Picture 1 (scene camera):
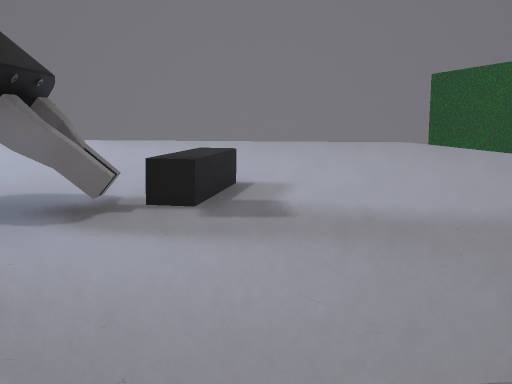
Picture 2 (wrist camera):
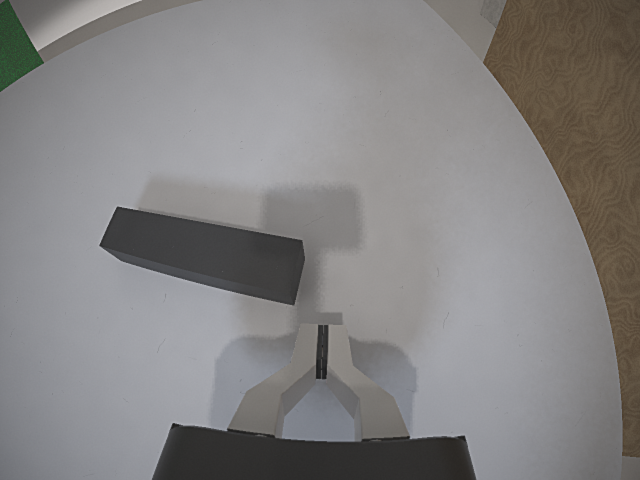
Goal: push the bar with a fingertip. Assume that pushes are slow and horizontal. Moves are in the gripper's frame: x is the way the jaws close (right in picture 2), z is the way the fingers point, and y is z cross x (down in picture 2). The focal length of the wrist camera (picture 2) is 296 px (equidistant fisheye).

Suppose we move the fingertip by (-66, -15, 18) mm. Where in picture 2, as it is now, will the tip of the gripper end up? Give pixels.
(201, 282)

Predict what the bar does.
It slides along with almost no turn.
